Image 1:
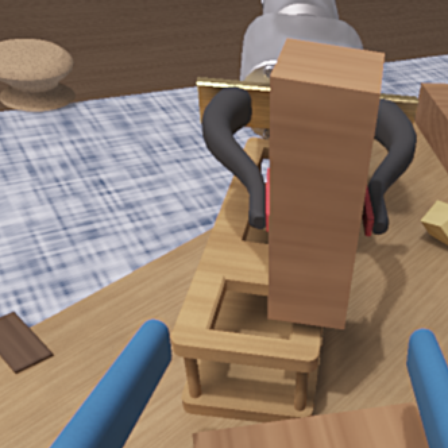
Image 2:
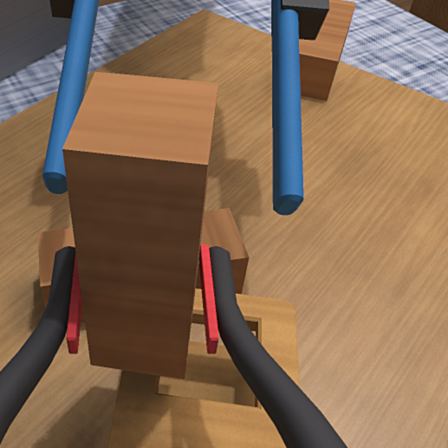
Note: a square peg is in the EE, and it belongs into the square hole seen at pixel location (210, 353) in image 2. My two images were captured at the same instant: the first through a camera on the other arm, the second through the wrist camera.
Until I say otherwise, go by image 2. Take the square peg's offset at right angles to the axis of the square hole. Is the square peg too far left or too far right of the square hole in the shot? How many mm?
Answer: Left, 21 mm
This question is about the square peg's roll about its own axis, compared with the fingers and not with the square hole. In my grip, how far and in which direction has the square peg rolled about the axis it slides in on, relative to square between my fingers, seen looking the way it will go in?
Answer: 10° clockwise
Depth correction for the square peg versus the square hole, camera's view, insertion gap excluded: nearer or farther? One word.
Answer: nearer
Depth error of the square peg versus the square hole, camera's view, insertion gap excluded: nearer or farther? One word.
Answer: farther
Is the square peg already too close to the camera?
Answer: No
